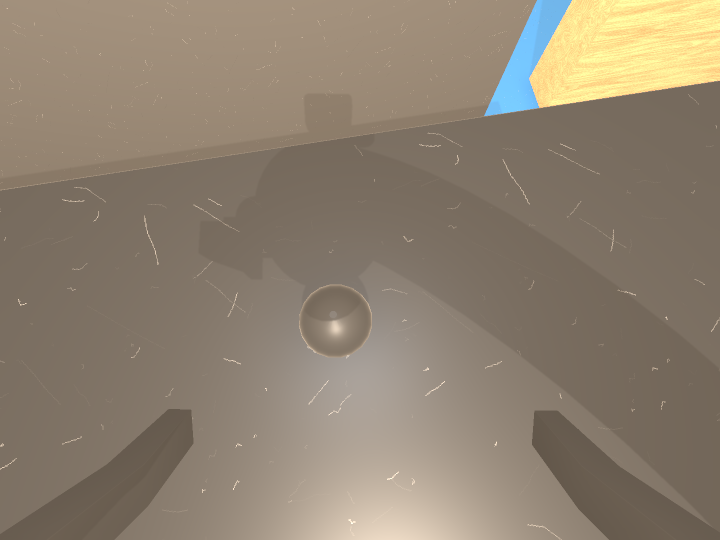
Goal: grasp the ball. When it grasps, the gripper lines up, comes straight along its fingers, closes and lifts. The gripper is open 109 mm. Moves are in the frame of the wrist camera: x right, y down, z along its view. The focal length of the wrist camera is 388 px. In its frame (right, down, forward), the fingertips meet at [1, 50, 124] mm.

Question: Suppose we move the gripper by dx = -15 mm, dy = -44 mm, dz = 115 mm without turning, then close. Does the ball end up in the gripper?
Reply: No.

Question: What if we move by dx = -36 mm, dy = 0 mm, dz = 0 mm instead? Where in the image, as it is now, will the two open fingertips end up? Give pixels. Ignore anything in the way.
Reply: [79, 426] and [419, 427]

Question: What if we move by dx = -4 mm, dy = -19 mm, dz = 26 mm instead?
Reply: [211, 351] and [493, 352]

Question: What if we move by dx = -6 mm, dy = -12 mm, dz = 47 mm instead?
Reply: [224, 356] and [470, 357]

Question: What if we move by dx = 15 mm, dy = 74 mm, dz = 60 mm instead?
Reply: [279, 532] and [509, 533]

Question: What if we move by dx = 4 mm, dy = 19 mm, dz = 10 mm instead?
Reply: [216, 471] and [532, 472]

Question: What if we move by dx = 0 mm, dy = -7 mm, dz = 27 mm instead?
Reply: [222, 381] and [501, 382]

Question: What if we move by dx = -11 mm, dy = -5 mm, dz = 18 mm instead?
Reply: [183, 393] and [480, 394]

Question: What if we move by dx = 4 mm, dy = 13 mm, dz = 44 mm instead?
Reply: [245, 416] and [497, 417]
